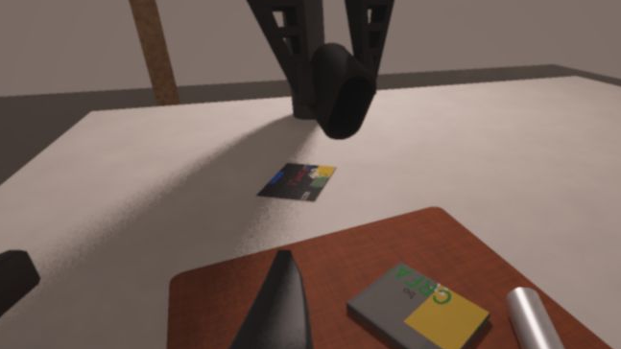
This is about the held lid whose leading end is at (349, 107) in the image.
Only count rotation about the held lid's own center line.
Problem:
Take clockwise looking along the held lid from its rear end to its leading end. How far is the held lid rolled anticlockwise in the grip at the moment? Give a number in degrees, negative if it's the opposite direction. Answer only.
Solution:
+16
